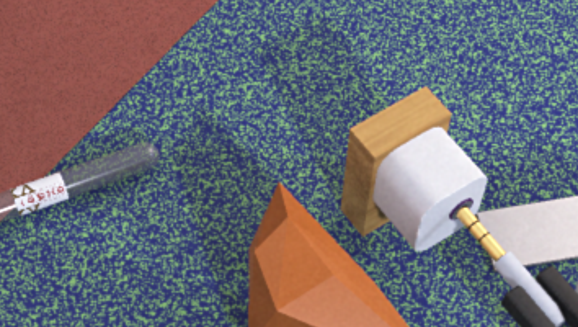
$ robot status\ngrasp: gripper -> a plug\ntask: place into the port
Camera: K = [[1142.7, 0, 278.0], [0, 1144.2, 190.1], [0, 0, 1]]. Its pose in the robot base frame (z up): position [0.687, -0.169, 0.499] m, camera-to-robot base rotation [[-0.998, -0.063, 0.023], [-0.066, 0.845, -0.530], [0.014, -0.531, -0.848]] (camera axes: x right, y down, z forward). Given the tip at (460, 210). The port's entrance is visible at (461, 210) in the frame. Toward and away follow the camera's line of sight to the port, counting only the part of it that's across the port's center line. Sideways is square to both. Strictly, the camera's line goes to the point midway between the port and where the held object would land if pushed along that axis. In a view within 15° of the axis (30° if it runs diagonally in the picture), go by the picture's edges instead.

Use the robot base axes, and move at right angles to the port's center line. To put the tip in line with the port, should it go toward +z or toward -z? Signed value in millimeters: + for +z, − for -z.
-4.0
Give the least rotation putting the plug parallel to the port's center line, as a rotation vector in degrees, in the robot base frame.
[1, 1, 0]
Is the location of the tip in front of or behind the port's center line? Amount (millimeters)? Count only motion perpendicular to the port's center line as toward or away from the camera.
Can't tell exactly from this view: probably between 8.0 mm in front and 2.0 mm behind. I'd look again from closer, or from another side.
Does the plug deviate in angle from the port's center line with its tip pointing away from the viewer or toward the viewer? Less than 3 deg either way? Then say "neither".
neither
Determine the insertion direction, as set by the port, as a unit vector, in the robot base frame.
[0.61, -0.79, 0.00]
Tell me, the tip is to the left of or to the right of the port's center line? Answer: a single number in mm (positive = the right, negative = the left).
-0.5
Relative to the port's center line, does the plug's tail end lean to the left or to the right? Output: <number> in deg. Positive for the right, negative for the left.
-1
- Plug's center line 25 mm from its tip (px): (495, 251)
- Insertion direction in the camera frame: [-0.56, -0.71, 0.43]
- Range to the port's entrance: 53.5 cm
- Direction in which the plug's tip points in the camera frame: [-0.56, -0.72, 0.41]
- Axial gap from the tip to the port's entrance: 1.5 mm
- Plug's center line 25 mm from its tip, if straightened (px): (495, 250)
